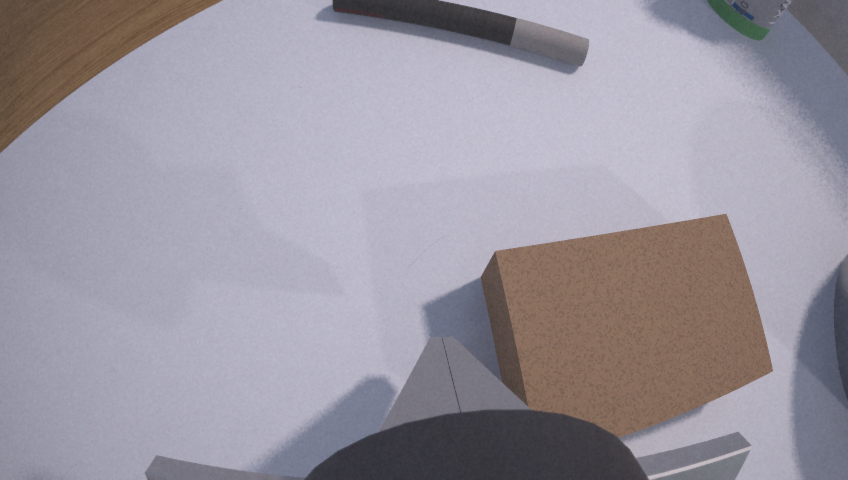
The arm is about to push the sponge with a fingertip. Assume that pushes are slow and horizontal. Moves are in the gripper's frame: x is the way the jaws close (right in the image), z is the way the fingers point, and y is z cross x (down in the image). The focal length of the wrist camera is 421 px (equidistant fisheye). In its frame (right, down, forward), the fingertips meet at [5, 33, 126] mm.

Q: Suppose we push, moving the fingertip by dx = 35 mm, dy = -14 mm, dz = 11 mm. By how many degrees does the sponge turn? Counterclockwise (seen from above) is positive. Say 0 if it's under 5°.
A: -7
